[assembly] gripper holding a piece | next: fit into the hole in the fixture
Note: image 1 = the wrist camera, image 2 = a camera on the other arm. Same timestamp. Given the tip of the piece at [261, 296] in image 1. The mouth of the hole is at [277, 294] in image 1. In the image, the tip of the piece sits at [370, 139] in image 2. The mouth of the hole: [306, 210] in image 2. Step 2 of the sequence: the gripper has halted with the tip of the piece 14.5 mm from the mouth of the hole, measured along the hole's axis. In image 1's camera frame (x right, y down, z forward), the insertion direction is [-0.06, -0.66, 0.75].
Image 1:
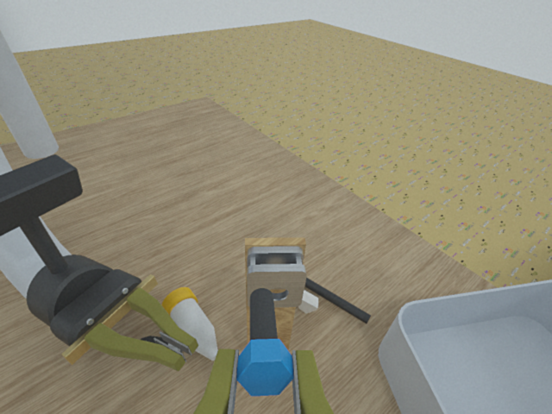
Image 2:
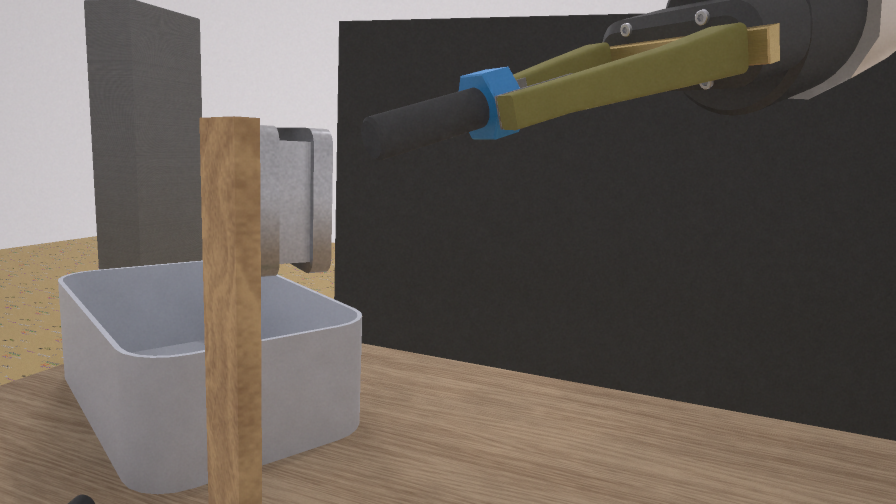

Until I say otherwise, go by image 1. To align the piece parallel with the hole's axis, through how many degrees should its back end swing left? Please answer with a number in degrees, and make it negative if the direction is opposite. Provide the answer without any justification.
2
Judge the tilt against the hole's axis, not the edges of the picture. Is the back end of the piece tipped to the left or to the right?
right
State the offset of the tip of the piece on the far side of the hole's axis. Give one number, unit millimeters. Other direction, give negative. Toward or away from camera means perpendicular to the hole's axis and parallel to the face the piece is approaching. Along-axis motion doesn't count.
-21
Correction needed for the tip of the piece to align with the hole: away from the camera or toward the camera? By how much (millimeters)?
21 mm away
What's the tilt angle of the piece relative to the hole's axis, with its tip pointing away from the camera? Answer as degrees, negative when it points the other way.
17
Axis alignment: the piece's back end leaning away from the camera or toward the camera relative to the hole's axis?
toward
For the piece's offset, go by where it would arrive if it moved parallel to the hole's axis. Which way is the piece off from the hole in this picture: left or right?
left
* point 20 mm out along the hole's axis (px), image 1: [280, 325]
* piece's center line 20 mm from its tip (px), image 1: [263, 324]
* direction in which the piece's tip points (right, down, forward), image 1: [-0.08, -0.40, 0.91]
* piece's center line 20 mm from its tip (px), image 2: [429, 122]
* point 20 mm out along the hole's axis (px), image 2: [369, 208]
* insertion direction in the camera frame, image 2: [-0.83, 0.06, -0.55]
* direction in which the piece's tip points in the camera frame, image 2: [-0.80, 0.35, -0.48]
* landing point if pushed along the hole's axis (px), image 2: [321, 137]
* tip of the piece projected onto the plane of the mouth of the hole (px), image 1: [261, 274]
